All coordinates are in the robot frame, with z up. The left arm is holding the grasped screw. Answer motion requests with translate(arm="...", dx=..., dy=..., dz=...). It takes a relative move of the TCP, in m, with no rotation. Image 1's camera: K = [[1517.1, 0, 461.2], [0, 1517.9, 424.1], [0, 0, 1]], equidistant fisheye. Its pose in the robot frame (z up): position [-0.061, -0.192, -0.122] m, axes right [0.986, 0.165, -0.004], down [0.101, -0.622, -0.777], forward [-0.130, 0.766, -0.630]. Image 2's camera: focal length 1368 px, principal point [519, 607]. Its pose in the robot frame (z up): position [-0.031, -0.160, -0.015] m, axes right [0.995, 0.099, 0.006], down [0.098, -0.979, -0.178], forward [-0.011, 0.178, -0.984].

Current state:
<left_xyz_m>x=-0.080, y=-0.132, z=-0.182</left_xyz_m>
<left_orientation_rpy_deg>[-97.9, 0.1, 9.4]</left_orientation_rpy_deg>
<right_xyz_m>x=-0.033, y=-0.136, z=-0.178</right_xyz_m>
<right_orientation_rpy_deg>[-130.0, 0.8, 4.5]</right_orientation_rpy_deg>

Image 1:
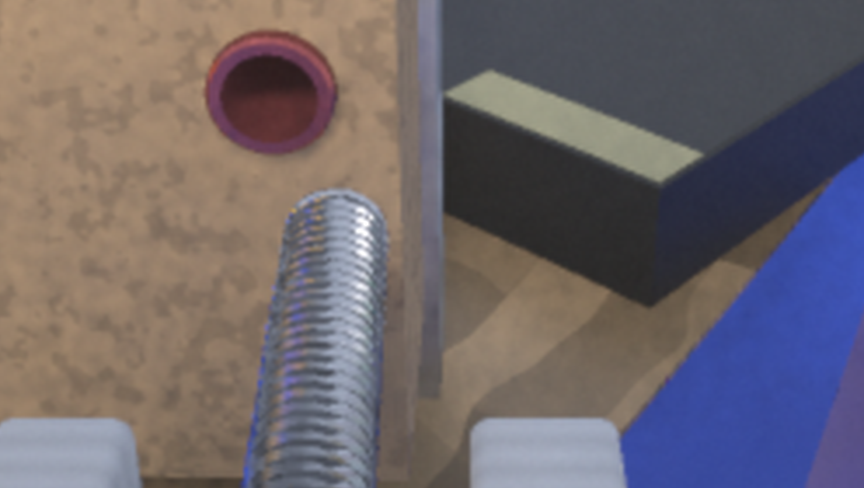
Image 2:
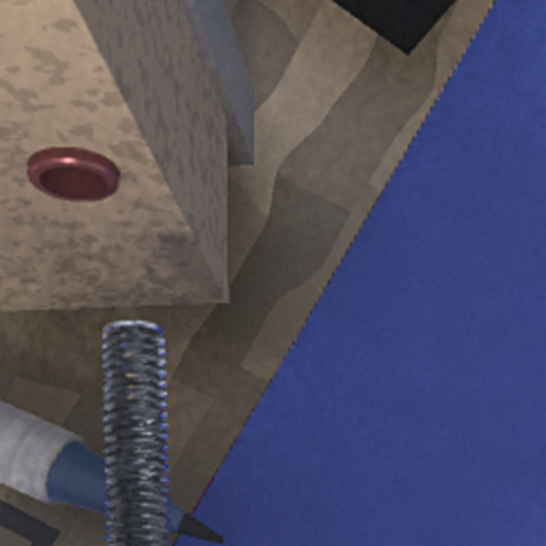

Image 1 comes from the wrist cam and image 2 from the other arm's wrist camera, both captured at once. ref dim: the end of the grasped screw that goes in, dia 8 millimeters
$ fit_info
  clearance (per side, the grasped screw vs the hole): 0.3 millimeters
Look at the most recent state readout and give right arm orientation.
[-130.0, 0.8, 4.5]
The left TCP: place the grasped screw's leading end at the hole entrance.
translate(arm="left", dx=-0.011, dy=0.019, dz=0.001)
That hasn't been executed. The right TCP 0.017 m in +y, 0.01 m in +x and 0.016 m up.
translate(arm="right", dx=0.010, dy=0.017, dz=0.016)
